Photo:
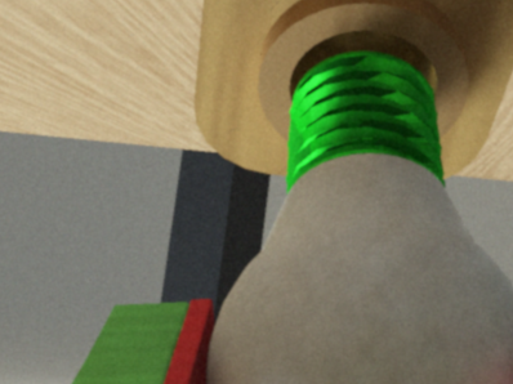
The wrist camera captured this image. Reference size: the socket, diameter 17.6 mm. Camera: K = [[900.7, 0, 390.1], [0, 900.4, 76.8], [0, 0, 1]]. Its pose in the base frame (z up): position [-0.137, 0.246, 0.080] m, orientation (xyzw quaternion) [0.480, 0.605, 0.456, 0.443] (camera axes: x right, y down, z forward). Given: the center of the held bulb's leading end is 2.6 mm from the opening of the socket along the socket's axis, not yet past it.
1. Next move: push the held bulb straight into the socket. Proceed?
Yes. It's lined up and straight, so slide it straight in.
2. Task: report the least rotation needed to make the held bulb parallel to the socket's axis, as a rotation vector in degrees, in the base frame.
[0, 0, 0]
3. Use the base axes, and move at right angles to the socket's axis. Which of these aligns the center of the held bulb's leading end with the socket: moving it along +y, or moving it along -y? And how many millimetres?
0.2 mm +y
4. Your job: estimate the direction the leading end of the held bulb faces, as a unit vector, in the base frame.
[0.65, -0.03, -0.76]
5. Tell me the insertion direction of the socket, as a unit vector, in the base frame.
[0.65, -0.02, -0.76]
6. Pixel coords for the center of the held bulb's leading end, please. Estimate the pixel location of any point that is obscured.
[362, 103]
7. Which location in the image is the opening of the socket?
[363, 90]
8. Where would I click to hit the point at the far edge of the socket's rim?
[365, 143]
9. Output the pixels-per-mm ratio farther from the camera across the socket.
6.4
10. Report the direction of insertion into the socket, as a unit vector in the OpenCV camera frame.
[-0.04, -0.63, 0.77]
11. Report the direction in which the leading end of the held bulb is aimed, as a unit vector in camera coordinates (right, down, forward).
[-0.05, -0.63, 0.77]
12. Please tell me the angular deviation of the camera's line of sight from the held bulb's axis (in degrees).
41
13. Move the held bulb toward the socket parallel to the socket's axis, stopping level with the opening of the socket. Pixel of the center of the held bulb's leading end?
[362, 89]
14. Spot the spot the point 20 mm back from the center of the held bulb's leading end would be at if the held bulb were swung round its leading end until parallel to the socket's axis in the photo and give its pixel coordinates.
[366, 236]
